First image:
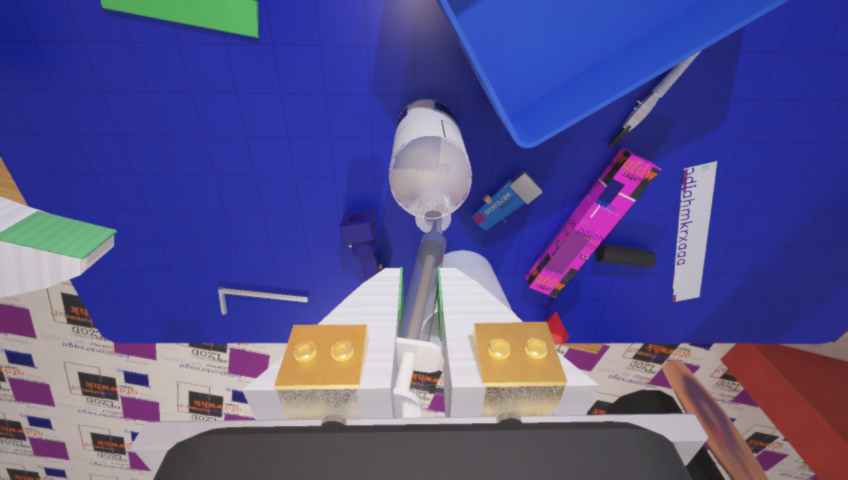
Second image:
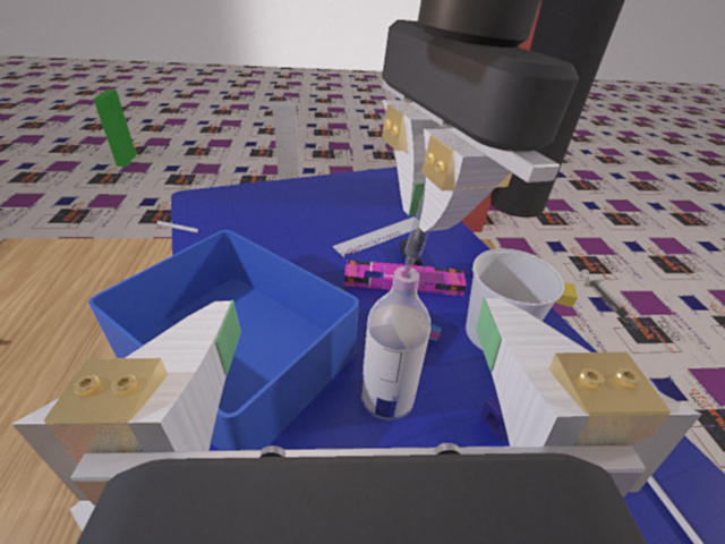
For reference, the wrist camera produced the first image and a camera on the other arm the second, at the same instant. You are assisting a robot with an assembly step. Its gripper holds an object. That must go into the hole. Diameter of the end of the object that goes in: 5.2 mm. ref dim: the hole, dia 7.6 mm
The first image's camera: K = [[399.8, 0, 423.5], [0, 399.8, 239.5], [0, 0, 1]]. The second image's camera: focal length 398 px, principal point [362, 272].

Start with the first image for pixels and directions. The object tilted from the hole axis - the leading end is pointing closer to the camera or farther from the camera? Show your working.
If it were straight, the object would be seen about 30° from end-on
It's seen about 32° from end-on
Its tail end leans 32 - 30 = 2° farther from the camera, so its leading end points closer to the camera
Answer: Closer
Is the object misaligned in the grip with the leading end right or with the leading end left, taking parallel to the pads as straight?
Right
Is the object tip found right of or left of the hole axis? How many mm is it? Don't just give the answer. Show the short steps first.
Leading end at [437, 224], hole at [433, 218]
Gap along the axis ≈ 2.9 mm
Pushed straight in, it lands at [437, 220]
Its miss has a component of 4.1 px right
Scale that way ≈ 2.47 px/mm
Offset = 4.1 / 2.47 = 1.7 mm
Answer: Right, 1.7 mm
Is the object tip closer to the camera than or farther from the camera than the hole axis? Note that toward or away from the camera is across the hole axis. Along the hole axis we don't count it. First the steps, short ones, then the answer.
The first image: leading end at [437, 224], hole at [433, 218]
The second image: leading end at [407, 268], hole at [406, 274]
Let g be the gap along the axis, d the offset away from the first image's camera, and s the offset to the right in the first image
s ≈ 1.6 mm
In the first image it looks 2.4 mm out along the axis: 0.48 g + 0.88 d - 0.01 s = 2.4
In the second image it looks 3.5 mm out along the axis: 0.78 g + 0.37 d + 0.5 s = 3.5
Solving: g = 2.9 mm, d = 1.2 mm
Answer: Farther
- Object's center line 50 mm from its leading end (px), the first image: [418, 311]
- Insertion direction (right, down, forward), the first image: [-0.01, -0.52, 0.85]
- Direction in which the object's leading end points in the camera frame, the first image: [0.14, -0.55, 0.82]
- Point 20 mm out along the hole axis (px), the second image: [411, 246]
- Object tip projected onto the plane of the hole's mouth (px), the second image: [407, 272]
